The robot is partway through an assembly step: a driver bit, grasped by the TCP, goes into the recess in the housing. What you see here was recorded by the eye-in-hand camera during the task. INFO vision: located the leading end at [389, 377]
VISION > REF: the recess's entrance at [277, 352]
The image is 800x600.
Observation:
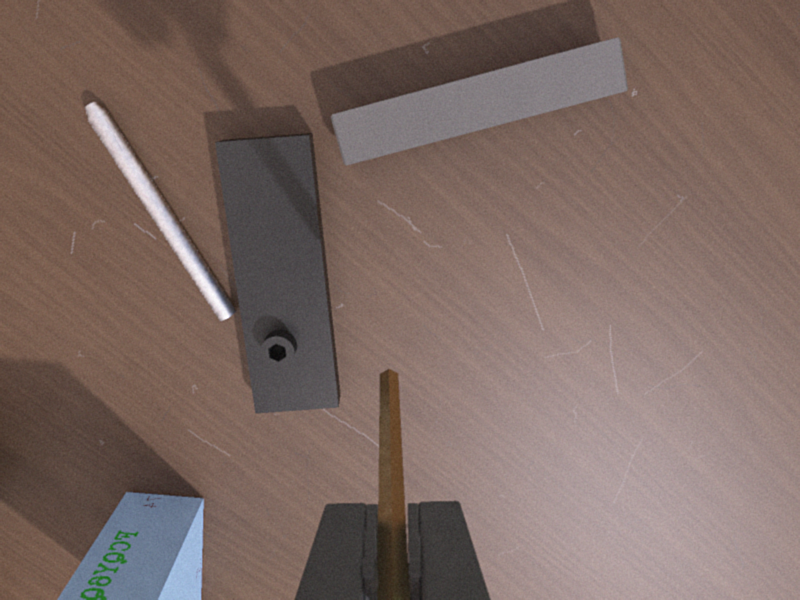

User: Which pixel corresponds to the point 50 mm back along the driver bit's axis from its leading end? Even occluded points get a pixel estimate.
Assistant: [391, 498]
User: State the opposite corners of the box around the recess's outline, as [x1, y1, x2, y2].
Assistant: [268, 343, 286, 361]
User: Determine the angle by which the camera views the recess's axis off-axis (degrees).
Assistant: 23 deg
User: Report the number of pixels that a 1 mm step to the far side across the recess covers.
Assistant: 3.3
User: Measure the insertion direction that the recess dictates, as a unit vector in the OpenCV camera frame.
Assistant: [-0.01, -0.29, 0.96]
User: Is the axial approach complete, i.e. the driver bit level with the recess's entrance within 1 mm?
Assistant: no
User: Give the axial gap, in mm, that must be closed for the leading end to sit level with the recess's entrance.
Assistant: 29.7 mm
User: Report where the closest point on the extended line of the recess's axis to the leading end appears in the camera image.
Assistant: [258, 398]
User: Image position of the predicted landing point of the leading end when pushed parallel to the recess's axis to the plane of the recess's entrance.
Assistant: [389, 334]
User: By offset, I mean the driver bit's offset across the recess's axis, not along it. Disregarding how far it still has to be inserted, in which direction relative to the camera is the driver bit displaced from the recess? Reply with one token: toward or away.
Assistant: toward
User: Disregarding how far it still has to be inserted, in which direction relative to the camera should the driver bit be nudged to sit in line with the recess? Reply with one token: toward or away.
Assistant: away
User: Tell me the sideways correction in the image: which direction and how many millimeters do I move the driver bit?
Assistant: Left, 29.1 mm
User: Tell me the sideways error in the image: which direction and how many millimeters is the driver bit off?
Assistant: Right, 29.1 mm
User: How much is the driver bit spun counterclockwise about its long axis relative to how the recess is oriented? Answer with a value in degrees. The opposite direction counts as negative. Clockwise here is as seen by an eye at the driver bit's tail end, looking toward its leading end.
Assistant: -3
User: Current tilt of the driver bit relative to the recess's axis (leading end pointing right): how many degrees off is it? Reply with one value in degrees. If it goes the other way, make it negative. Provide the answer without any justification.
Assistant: -1
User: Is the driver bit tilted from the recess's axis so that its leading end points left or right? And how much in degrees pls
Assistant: left, 1 deg
